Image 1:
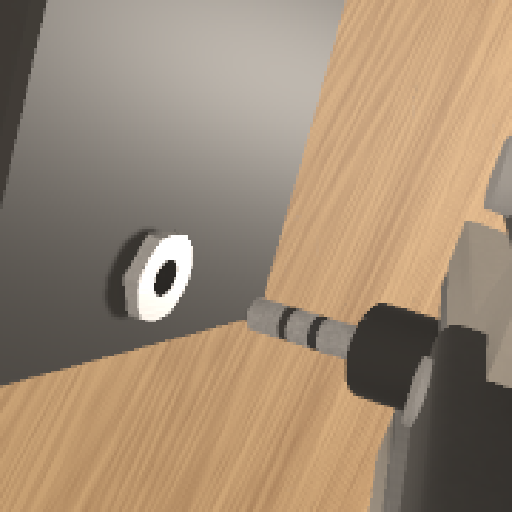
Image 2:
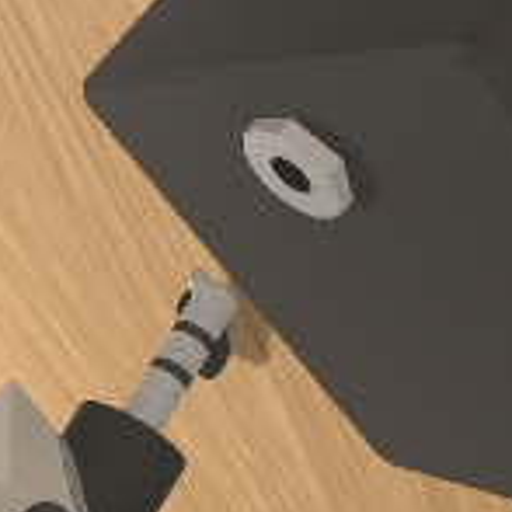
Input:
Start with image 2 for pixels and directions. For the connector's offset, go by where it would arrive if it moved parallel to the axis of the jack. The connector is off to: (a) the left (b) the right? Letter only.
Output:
b

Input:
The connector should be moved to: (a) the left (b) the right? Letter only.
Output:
a

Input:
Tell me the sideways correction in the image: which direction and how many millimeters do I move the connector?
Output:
Left, 1.8 mm

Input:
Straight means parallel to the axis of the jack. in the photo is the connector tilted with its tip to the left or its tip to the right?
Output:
left

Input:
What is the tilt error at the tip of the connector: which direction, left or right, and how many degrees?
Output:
Left, 9°

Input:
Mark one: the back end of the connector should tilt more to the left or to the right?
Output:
left

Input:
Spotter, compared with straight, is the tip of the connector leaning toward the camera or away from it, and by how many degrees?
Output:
Away from the camera, 4°

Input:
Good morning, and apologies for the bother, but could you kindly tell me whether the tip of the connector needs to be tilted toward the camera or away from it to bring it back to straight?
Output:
Toward

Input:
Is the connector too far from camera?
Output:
No

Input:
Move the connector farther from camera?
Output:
Yes
